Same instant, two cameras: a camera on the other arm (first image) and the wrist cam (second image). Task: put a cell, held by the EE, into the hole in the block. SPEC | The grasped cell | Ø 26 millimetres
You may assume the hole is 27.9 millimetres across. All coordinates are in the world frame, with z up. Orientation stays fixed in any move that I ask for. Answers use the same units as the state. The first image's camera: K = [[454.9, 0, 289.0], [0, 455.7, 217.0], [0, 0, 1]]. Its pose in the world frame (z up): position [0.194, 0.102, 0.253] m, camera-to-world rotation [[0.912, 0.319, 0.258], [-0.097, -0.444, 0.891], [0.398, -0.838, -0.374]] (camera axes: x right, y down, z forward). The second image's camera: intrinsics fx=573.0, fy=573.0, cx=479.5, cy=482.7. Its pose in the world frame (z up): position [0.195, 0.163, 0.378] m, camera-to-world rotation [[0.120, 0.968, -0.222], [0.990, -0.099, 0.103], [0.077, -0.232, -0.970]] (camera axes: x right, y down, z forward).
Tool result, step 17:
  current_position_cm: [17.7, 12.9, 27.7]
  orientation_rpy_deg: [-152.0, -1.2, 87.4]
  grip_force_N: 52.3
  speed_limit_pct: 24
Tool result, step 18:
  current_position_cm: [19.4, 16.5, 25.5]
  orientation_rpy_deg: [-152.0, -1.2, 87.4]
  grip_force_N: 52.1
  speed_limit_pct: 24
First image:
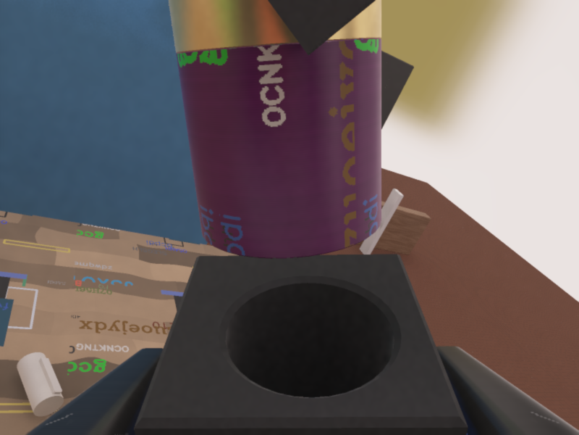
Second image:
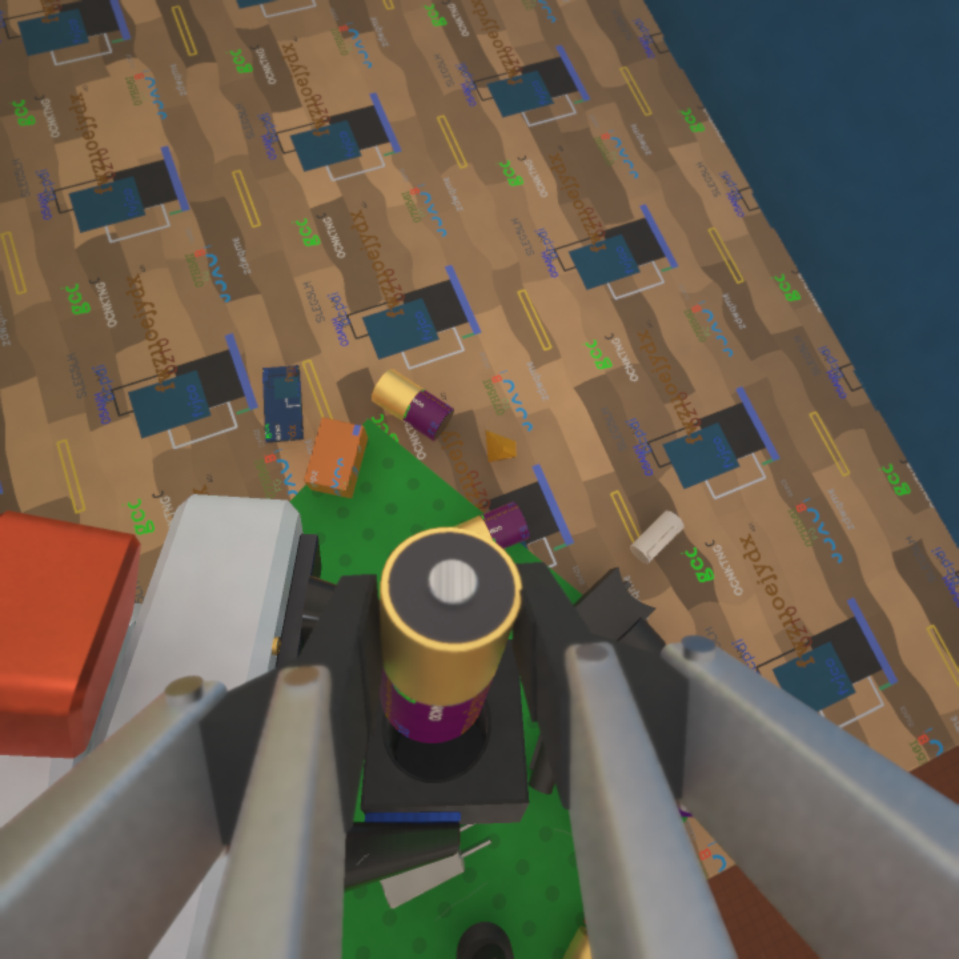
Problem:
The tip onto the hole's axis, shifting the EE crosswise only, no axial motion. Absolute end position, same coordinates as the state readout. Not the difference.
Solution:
[19.6, 16.5, 25.6]
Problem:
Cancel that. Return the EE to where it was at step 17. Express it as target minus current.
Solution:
[-1.7, -3.6, 2.2]
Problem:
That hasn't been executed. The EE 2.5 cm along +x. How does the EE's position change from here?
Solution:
[2.5, 0.0, 0.0]
